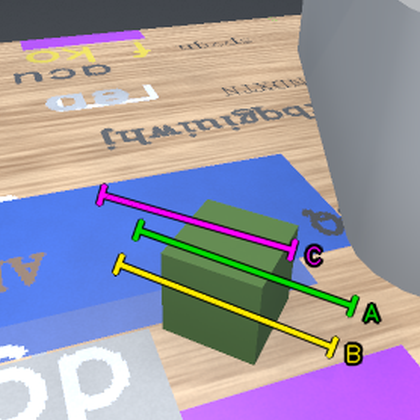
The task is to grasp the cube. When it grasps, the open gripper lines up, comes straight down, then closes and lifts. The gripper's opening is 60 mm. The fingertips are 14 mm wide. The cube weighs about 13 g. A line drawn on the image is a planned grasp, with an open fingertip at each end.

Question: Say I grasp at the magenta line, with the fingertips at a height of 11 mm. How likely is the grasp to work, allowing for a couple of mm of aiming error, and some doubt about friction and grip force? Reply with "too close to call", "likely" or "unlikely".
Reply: unlikely
